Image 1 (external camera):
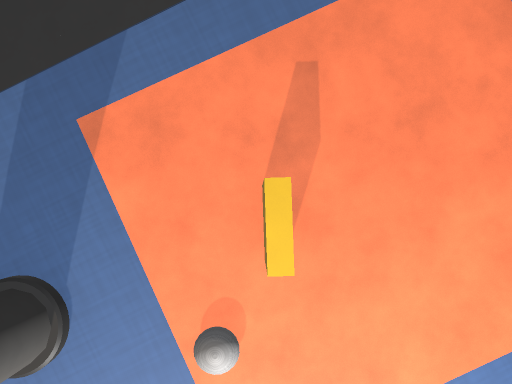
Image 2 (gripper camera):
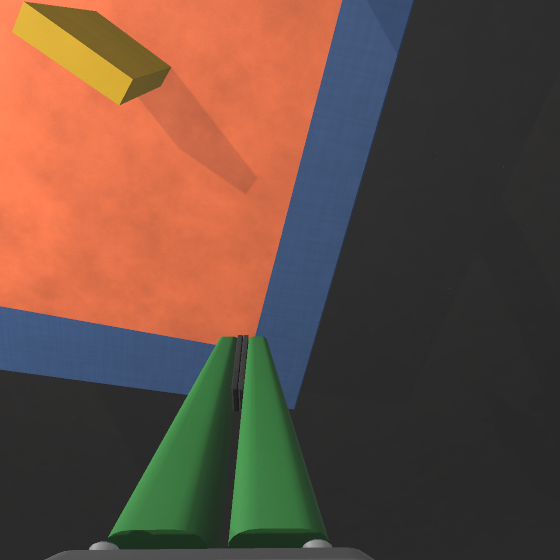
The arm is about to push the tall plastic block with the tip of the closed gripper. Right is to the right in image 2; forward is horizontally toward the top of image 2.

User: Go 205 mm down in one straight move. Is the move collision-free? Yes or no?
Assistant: Yes
